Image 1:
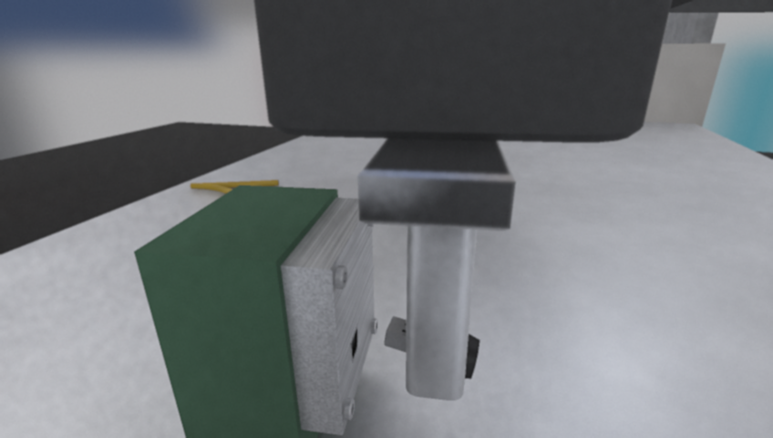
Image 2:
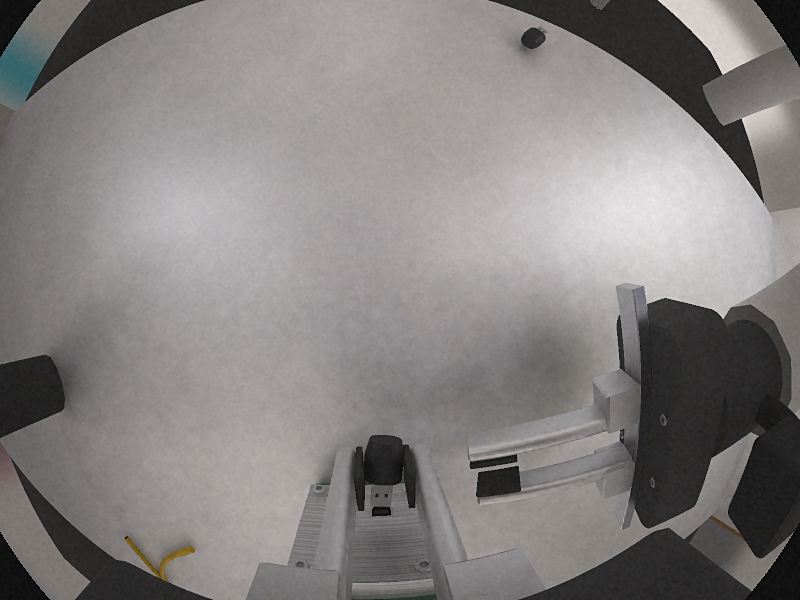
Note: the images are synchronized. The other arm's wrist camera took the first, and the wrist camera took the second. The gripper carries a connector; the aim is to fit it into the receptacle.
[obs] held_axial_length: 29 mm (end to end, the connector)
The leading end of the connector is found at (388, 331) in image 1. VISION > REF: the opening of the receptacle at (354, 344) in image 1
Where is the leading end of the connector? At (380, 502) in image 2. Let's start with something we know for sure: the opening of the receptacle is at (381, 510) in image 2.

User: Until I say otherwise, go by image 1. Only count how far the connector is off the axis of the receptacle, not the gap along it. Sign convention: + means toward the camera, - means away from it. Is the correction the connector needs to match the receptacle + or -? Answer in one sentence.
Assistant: The correction is -.

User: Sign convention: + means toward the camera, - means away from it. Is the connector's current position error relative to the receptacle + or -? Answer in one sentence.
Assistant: The error is +.

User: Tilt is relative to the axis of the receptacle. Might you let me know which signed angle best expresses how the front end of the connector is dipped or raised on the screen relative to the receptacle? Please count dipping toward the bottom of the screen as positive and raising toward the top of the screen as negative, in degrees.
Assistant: -12°

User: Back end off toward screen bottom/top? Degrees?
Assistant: Toward screen bottom, 12°

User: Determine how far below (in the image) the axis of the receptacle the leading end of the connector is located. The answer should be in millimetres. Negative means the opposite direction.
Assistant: -5.2

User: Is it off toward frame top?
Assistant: Yes

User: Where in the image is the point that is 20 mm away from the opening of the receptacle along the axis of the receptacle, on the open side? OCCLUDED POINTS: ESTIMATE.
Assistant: (413, 350)

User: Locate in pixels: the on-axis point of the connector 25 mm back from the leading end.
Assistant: (462, 355)

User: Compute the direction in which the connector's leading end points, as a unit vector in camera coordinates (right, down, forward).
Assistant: [-0.95, -0.24, 0.21]

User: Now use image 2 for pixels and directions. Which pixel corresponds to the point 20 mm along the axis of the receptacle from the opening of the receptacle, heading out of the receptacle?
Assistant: (378, 477)

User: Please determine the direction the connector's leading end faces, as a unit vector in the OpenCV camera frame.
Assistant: [-0.09, 0.99, -0.14]

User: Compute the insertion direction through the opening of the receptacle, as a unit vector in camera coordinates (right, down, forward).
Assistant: [0.03, 1.00, 0.02]

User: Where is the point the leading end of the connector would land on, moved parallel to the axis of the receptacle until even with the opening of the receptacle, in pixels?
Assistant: (381, 520)

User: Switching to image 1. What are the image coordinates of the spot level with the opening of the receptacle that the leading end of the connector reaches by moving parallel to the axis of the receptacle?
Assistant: (353, 328)

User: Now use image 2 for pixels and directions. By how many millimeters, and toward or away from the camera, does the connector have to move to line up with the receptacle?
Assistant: 6.8 mm away from the camera.

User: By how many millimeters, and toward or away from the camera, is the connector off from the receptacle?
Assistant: 6.8 mm toward the camera.
